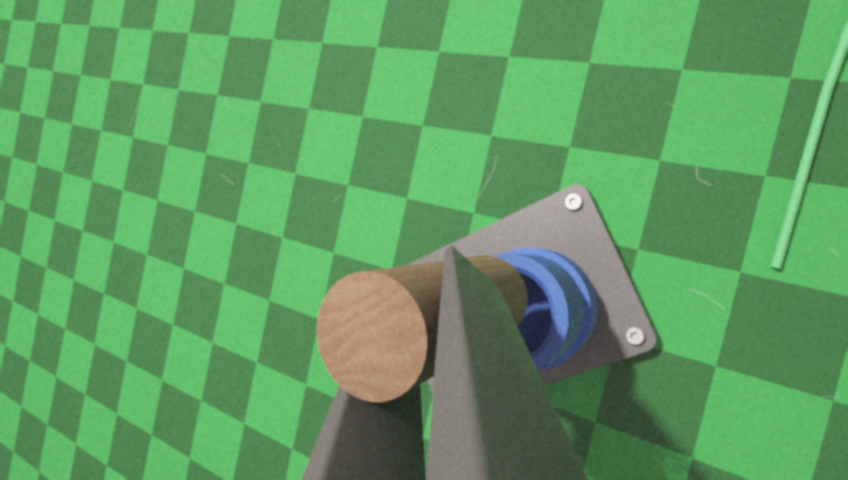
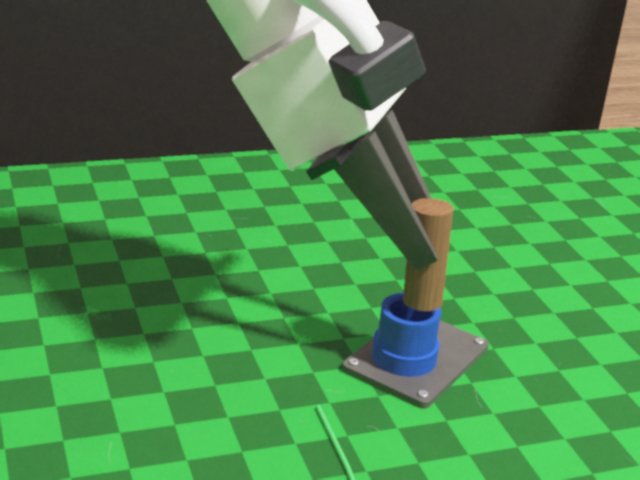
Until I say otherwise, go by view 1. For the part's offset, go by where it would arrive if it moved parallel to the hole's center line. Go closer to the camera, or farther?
Closer.
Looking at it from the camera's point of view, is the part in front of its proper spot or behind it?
behind
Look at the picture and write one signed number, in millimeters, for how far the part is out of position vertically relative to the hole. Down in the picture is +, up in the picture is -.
-5.8 mm
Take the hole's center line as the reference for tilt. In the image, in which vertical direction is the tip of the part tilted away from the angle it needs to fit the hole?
Up
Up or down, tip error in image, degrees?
Up 3°
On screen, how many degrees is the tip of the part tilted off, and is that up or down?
3°, up
